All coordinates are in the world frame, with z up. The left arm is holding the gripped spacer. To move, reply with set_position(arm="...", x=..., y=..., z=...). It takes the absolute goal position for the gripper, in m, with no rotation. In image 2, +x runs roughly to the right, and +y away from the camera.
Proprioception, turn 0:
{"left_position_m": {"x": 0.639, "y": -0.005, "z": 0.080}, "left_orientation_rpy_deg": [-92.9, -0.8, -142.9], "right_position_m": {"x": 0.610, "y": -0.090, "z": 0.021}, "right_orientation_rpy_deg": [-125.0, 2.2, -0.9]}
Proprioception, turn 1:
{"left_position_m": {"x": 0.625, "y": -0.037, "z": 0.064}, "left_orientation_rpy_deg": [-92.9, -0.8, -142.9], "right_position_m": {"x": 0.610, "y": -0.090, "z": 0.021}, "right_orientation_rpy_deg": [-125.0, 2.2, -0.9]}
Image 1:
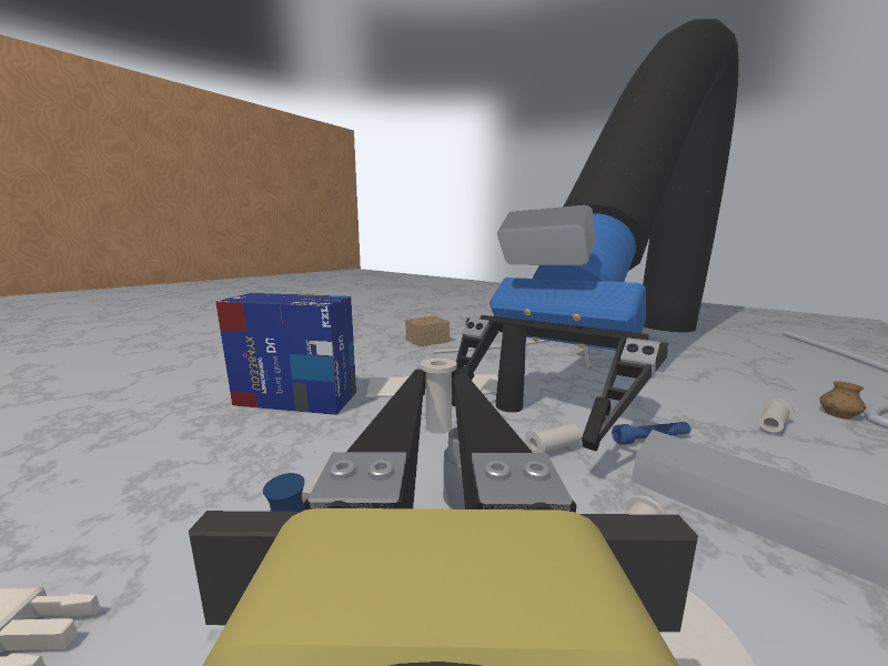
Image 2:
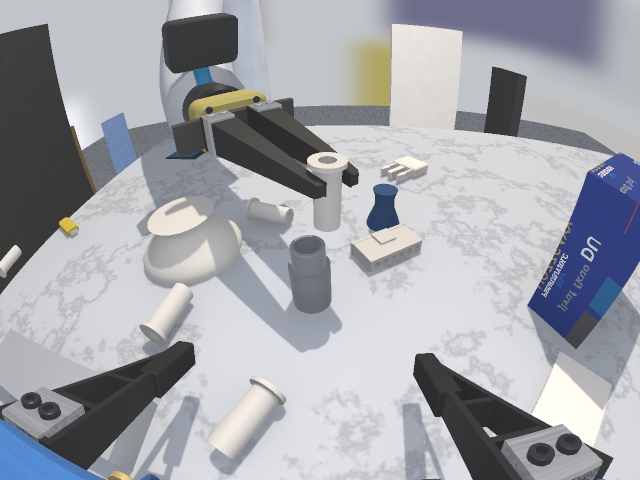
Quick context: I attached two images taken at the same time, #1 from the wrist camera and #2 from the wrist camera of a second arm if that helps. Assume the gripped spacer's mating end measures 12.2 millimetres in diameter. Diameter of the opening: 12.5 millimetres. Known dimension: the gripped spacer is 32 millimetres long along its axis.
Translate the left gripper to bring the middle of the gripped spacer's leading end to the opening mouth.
set_position(arm="left", x=0.616, y=-0.046, z=0.059)
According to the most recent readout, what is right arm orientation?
[-125.0, 2.2, -0.9]
